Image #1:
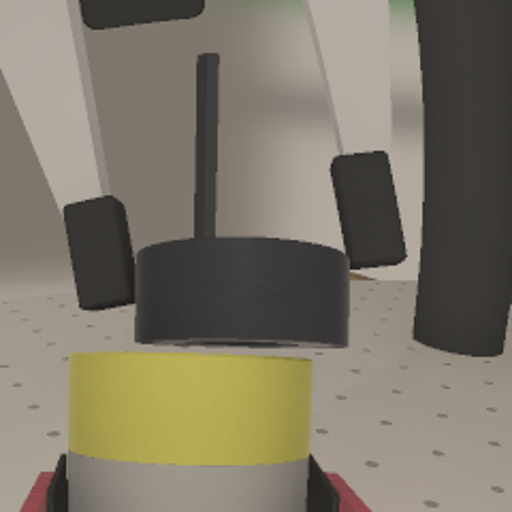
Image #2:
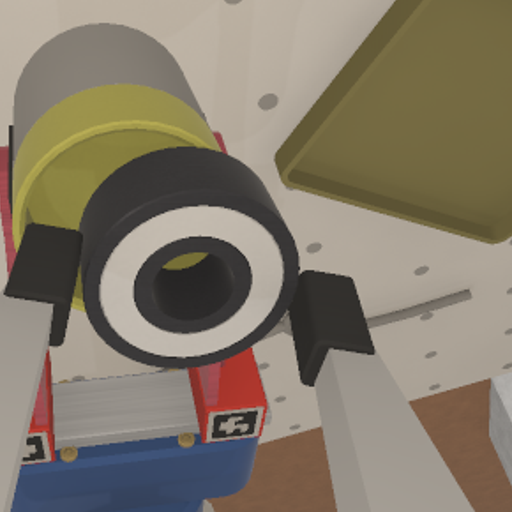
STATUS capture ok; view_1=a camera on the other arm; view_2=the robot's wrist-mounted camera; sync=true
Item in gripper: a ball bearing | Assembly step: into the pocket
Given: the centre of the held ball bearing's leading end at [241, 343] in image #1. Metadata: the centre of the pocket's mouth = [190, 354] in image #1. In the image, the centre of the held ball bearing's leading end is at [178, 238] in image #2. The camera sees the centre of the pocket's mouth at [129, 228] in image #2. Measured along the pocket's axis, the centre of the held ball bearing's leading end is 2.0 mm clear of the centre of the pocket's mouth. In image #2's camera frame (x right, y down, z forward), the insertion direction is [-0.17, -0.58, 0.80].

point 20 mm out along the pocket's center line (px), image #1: [193, 235]
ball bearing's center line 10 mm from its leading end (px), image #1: [242, 283]
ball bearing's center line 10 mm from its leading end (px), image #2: [188, 270]
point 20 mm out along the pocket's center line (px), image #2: [145, 299]
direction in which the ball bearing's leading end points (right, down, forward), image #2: [-0.15, -0.57, 0.81]
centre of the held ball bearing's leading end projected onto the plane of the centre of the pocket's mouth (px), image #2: [176, 231]
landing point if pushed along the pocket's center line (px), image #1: [241, 356]
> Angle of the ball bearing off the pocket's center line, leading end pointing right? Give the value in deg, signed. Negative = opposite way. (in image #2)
0
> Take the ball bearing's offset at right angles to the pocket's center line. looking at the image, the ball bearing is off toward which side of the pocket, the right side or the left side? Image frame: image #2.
the right side
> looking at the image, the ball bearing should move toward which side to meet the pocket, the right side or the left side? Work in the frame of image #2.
the left side
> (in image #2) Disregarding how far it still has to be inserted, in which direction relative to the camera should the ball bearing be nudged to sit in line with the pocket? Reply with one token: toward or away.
toward
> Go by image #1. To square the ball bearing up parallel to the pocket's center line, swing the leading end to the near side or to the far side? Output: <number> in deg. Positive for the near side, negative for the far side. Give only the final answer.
-1
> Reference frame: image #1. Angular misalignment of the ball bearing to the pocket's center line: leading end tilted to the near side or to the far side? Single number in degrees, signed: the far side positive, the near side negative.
-1
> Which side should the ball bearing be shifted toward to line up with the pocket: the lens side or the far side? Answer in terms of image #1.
the far side
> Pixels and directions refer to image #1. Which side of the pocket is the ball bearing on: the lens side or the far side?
the lens side
